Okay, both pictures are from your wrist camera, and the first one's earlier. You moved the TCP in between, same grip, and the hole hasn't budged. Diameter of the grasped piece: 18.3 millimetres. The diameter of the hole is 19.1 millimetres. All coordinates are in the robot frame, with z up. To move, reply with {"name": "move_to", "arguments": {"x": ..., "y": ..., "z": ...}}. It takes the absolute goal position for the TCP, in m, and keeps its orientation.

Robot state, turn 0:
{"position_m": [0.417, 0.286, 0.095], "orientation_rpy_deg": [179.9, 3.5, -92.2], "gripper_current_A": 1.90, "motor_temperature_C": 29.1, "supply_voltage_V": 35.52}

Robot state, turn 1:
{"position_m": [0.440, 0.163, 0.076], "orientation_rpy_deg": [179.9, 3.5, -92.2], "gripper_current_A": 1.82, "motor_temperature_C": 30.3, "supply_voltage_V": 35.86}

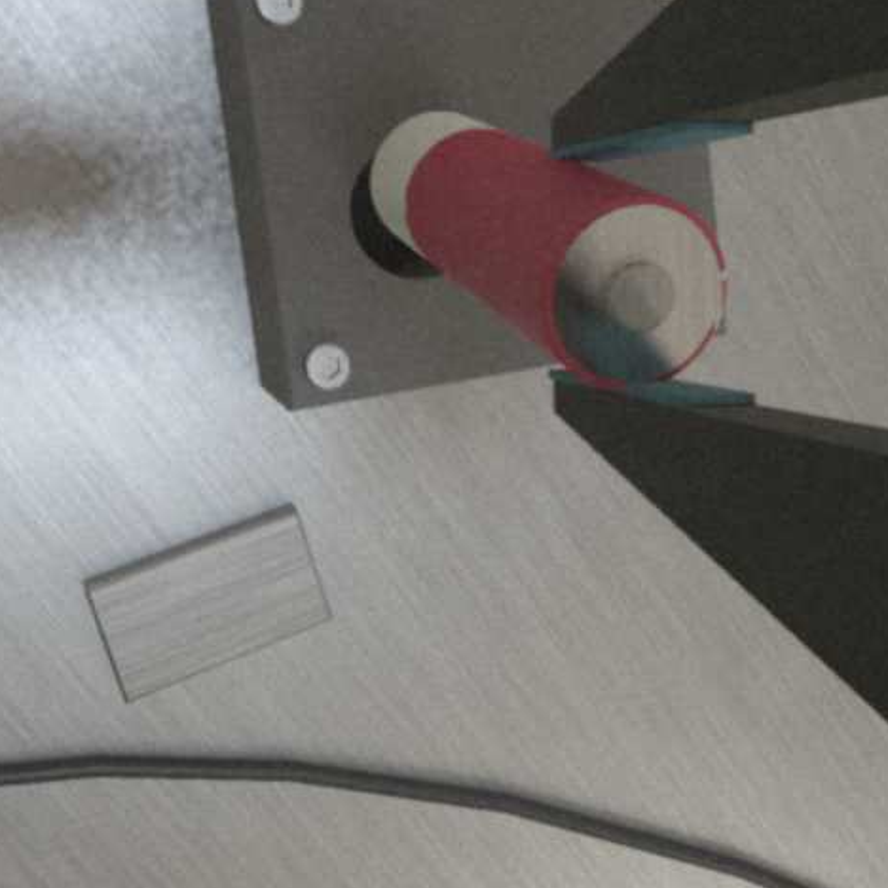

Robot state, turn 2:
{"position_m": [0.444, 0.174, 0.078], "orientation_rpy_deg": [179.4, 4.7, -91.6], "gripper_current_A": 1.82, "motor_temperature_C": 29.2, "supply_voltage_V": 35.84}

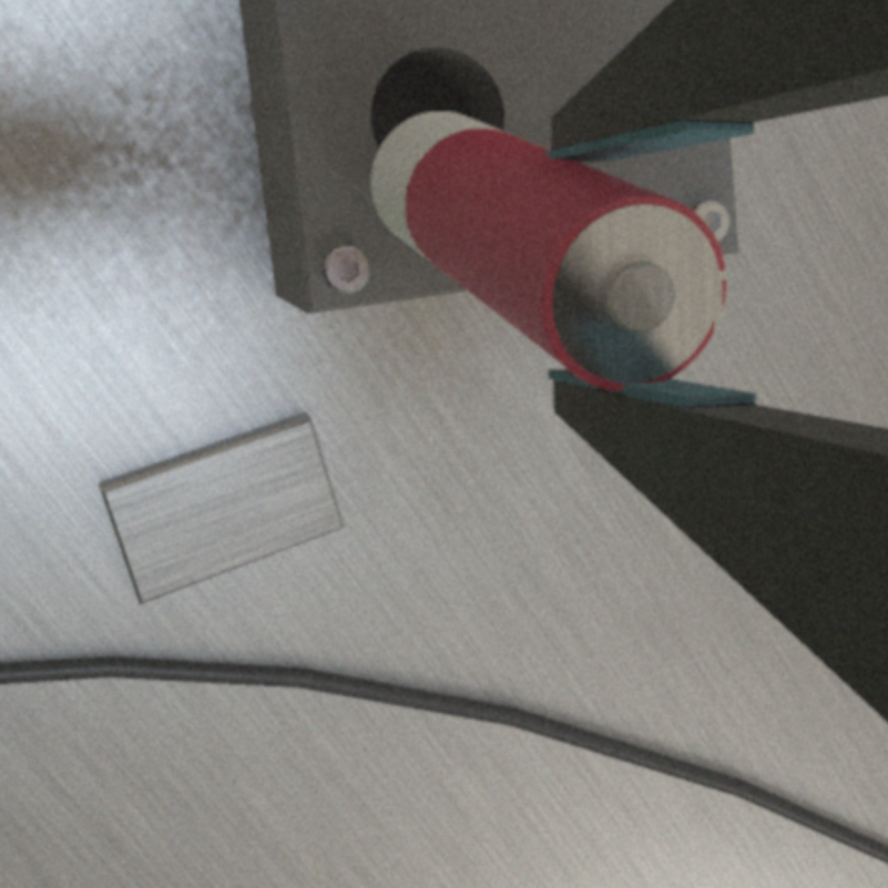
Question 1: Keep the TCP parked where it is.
{"name": "move_to", "arguments": {"x": 0.444, "y": 0.174, "z": 0.078}}
